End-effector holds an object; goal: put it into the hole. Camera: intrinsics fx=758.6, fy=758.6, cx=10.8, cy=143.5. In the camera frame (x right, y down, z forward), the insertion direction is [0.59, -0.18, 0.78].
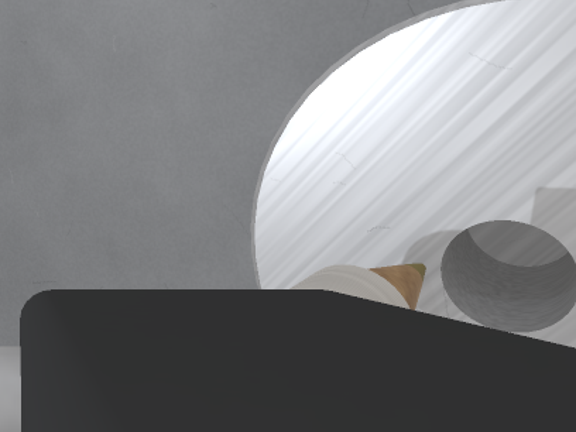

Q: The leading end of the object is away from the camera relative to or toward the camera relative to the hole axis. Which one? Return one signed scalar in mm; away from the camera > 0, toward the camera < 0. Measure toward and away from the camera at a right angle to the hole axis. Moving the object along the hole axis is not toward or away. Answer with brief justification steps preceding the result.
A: Leading end at x=420, y=267, hole at x=507, y=276
Gap along the axis ≈ 0.3 mm
Pushed straight in, it lands at x=421, y=267
Its miss has a component of 20.8 px away from the camera
Scale that way ≈ 6.21 px/mm
Offset = 20.8 / 6.21 = 3.3 mm
=> 3.3
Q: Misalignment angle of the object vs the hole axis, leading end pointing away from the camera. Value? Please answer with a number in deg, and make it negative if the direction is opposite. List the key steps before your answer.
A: Leading end at x=420, y=267
10 mm back along its center line: x=396, y=287
If it were straight, that would be at x=408, y=289
The difference has a component of 2.9 px away from the camera
At about 6.32 px/mm, that's 2.9 / 6.32 = 0.5 mm
Its back end leans asin(0.5 / 10) = 3° that way, so its leading end points toward the camera
=> -3
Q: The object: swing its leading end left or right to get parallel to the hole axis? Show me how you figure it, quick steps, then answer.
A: Leading end at x=420, y=267
10 mm back along its center line: x=396, y=287
If it were straight, that would be at x=408, y=289
The difference has a component of 12.6 px left
At about 7.79 px/mm, that's 12.6 / 7.79 = 1.6 mm
Its back end leans asin(1.6 / 10) = 9° that way, so its leading end points right
=> Left
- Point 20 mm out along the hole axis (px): x=494, y=327
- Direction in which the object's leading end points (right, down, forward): [0.72, -0.17, 0.67]
